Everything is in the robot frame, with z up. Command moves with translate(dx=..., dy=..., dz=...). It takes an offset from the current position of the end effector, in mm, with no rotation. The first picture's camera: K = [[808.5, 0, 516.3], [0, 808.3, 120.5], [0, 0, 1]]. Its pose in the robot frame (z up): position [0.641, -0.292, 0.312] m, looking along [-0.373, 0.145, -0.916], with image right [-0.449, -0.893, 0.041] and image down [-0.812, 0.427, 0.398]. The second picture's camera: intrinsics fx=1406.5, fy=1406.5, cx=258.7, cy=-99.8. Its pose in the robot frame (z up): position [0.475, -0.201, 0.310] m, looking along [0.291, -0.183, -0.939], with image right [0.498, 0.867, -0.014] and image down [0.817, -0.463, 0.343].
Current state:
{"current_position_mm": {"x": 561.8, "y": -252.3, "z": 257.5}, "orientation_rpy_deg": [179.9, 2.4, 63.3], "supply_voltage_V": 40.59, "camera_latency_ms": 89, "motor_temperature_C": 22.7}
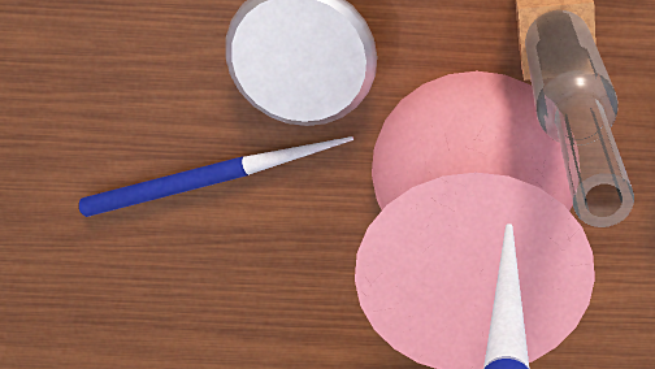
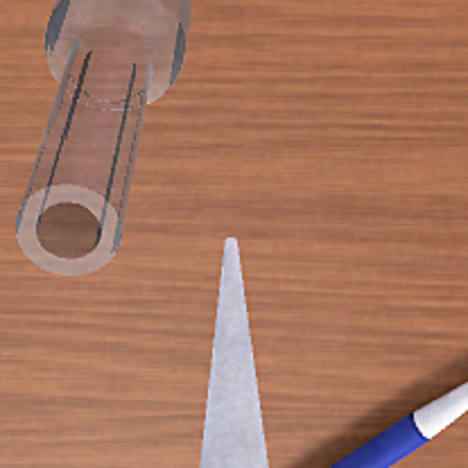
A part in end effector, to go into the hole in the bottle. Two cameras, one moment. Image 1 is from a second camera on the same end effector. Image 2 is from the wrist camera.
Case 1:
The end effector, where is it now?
{"x": 561.8, "y": -252.3, "z": 257.5}
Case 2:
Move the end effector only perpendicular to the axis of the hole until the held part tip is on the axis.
translate(dx=-7.9, dy=-20.1, dz=0.0)
